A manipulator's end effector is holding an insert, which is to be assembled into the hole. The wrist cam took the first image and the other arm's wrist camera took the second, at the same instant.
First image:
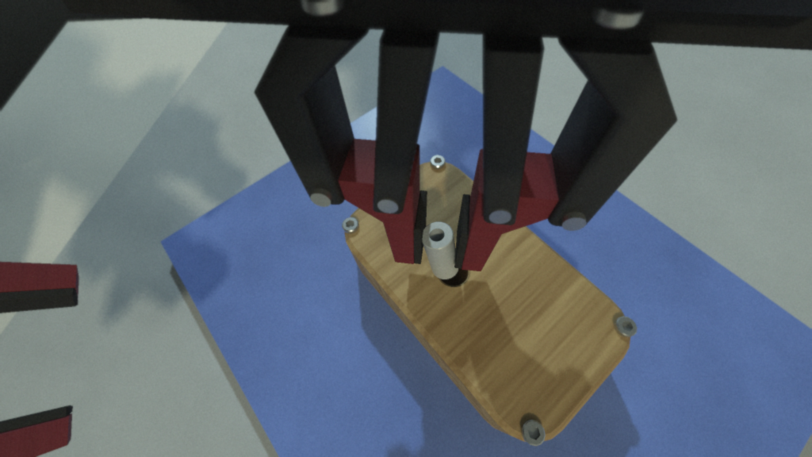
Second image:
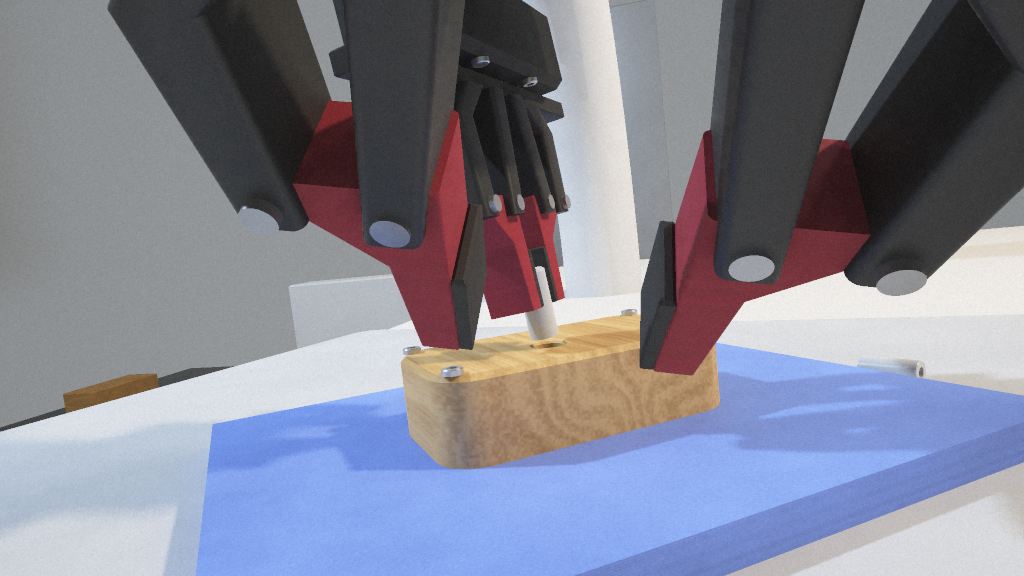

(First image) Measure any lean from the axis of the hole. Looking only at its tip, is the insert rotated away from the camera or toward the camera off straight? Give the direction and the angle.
Toward the camera, 2°

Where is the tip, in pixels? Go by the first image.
[445, 266]

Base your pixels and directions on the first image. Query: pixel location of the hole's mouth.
[453, 270]

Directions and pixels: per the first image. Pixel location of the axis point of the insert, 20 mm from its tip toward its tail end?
[437, 235]

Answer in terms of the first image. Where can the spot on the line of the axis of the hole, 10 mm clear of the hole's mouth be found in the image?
[455, 259]

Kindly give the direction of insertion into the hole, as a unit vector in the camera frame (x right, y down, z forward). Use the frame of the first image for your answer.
[0.03, 0.45, 0.89]

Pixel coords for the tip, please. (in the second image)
[544, 334]

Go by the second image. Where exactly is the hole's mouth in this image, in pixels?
[548, 344]

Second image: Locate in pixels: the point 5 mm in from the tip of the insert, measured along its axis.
[540, 319]

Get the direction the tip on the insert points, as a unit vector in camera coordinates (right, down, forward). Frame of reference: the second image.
[0.23, 0.95, 0.22]

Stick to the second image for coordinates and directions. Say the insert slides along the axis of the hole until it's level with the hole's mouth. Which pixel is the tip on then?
[545, 346]

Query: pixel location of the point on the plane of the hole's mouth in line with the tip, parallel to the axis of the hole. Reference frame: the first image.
[444, 270]

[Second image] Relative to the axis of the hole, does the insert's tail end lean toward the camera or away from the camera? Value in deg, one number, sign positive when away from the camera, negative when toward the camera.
-8

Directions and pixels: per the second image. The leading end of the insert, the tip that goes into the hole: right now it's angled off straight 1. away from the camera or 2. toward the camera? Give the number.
1
